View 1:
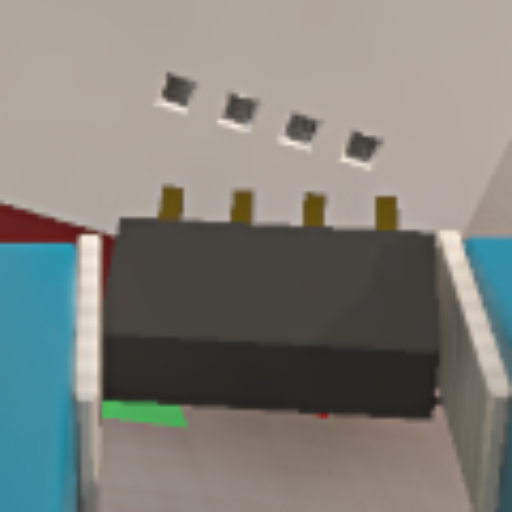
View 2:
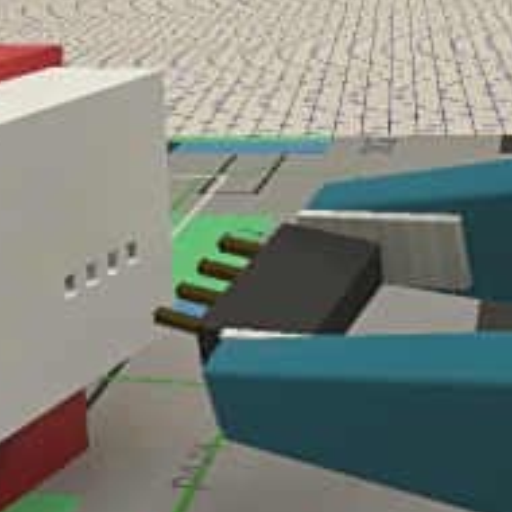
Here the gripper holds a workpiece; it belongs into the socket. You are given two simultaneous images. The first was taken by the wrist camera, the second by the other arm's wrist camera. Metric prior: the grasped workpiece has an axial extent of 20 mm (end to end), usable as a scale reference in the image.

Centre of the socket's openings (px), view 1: [270, 121]
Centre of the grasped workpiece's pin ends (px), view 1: [279, 200]
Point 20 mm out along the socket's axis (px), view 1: [287, 256]
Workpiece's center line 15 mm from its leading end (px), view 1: [269, 328]
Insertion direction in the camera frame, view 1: [0.03, -0.50, 0.86]
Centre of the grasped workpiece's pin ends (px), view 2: [189, 278]
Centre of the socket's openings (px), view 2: [103, 267]
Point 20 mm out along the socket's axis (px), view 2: [249, 283]
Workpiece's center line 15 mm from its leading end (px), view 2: [302, 306]
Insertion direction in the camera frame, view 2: [-0.83, -0.08, 0.56]
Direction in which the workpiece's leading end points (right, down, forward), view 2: [-0.79, -0.20, 0.58]
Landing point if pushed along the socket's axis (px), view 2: [103, 268]
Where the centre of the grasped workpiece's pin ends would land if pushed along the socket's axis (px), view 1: [269, 122]
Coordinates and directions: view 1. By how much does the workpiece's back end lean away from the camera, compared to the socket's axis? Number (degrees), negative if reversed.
3
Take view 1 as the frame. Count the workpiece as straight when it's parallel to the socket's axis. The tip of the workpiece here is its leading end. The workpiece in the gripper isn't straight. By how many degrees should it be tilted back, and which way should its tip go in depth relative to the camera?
3°, tip away from the camera
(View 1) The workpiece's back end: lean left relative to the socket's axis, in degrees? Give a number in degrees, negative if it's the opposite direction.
6
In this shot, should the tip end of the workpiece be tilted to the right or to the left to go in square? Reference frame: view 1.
It should be tilted to the left.
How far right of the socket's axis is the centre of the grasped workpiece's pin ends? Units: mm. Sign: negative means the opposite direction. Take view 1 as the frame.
-0.1
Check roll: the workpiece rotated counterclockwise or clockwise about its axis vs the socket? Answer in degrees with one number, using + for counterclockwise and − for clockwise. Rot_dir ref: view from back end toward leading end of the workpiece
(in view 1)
20
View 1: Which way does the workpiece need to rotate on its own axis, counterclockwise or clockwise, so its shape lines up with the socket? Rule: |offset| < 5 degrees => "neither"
Clockwise
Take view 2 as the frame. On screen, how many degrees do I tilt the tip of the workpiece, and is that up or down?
7°, down
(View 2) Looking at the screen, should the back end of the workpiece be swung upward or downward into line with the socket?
upward
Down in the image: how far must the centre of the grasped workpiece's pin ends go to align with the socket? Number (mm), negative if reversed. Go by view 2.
-0.1
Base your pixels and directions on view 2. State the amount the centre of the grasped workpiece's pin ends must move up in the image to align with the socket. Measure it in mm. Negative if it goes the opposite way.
0.1
